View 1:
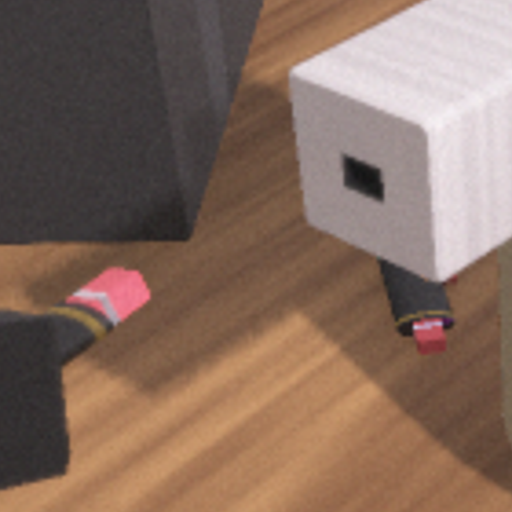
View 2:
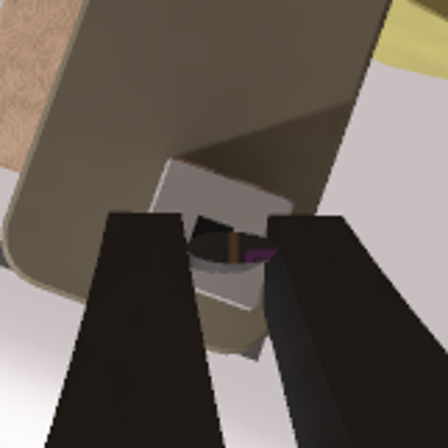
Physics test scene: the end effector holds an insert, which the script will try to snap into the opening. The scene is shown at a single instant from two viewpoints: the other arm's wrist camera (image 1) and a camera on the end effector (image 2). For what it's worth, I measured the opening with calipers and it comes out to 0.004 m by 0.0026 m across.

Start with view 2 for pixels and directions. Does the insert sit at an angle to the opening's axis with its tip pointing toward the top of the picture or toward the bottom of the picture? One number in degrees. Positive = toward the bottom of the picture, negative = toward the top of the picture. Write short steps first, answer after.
Tip at [218, 262]
20 mm back along its center line: [228, 250]
If it were straight, that would be at [224, 278]
The difference has a component of 27.5 px toward the top of the picture
At about 11.59 px/mm, that's 27.5 / 11.59 = 2.4 mm
Its back end leans asin(2.4 / 20) = 7° that way, so its tip points toward the bottom of the picture
So: 7
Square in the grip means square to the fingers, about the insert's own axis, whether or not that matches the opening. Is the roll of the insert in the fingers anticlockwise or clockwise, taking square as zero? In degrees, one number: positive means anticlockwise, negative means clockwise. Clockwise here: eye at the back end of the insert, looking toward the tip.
-1
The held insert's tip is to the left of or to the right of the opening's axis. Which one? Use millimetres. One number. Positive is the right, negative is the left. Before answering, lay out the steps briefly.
Tip at [218, 262], opening at [212, 233]
Gap along the axis ≈ 22.0 mm
Pushed straight in, it lands at [212, 248]
Its miss has a component of 0.6 px to the right
Scale that way ≈ 8.79 px/mm
Offset = 0.6 / 8.79 = 0.1 mm
So: 0.1
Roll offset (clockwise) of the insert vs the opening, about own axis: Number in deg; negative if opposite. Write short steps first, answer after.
Across its tip, its midline runs from [200, 261] to [236, 262]
Matched to the opening, that would run from [201, 256] to [235, 268]
So it's rolled about 19° anticlockwise
So: -19
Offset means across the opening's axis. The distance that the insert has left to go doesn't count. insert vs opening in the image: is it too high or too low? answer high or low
low
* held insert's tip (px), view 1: [131, 282]
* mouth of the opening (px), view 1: [362, 178]
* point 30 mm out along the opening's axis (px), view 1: [49, 358]
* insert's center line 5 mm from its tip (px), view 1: [77, 322]
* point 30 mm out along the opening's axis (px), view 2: [219, 249]
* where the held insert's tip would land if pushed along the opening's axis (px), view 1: [354, 156]
